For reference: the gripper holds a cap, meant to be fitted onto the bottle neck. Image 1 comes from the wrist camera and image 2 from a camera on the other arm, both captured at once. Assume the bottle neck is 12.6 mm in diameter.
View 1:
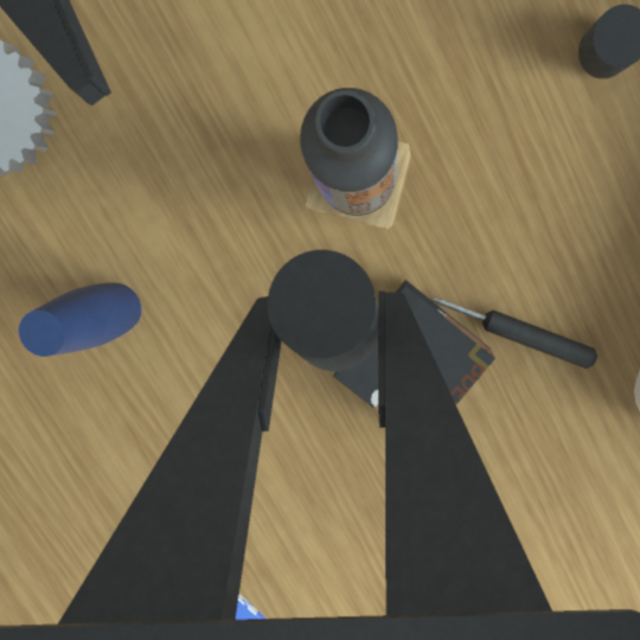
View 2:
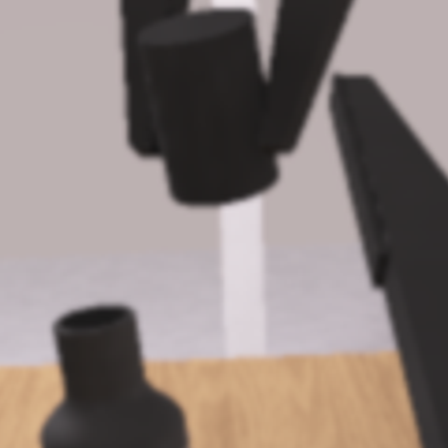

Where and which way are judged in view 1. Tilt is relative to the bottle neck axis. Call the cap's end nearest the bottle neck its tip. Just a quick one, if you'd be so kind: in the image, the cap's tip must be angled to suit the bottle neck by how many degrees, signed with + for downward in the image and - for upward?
-8°

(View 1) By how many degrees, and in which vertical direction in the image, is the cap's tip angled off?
8° down

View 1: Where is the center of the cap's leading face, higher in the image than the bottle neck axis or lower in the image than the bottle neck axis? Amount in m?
lower, 0.0421 m

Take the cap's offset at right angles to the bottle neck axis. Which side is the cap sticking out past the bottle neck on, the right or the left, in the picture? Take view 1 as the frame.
left

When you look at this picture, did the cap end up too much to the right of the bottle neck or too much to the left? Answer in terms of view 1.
left

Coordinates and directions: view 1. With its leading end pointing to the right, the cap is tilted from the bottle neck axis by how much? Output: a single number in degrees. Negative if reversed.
1
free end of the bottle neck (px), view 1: (344, 121)
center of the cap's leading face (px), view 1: (335, 325)
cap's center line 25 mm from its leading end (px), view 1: (323, 306)
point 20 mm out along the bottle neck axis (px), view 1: (339, 95)
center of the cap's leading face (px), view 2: (224, 185)
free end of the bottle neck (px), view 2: (93, 317)
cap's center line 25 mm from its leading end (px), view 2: (198, 41)
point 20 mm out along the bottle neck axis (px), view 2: (71, 185)
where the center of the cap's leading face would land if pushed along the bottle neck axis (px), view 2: (231, 233)
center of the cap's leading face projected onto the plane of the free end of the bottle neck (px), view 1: (337, 325)

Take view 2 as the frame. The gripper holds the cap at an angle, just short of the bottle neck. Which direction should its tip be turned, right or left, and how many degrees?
Left, 3 degrees

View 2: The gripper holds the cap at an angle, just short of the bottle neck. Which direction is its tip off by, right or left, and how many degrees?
Right, 3 degrees
